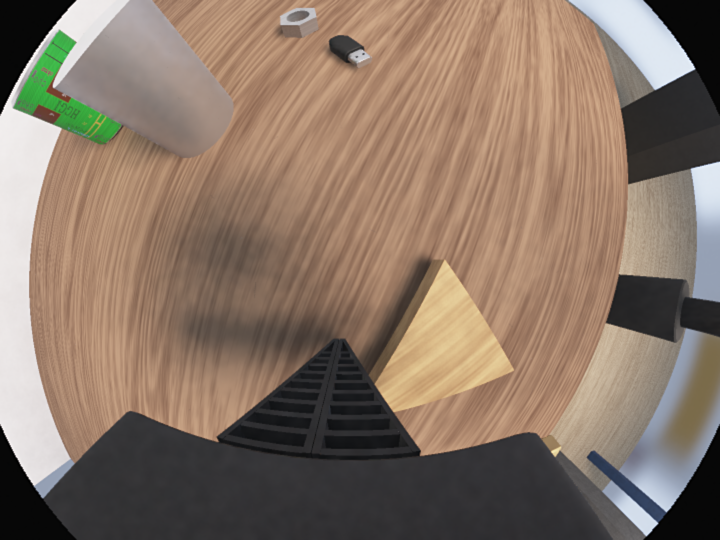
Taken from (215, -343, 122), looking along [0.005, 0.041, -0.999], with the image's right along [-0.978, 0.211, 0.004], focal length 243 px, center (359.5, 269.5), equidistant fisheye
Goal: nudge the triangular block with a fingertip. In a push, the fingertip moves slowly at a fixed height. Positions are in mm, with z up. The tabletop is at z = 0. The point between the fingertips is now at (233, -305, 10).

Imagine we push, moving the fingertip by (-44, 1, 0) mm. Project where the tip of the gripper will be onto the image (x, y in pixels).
(428, 329)

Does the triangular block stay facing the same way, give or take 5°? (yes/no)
no
